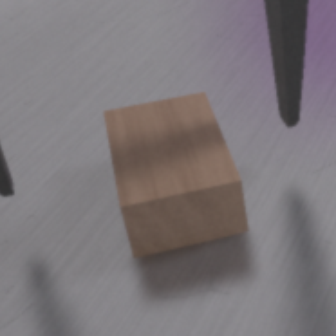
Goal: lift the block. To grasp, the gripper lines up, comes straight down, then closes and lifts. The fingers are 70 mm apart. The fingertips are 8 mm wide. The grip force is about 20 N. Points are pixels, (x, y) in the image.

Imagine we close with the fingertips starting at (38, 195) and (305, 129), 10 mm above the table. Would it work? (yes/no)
yes
